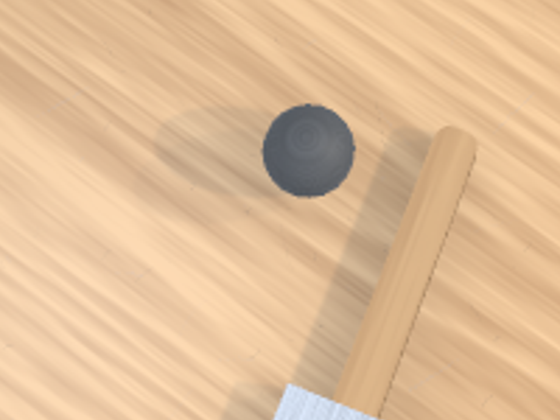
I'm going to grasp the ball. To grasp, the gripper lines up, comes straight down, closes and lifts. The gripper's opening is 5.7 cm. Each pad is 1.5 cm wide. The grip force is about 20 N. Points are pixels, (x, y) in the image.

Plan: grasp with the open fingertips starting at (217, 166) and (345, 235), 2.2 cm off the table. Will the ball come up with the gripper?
No.
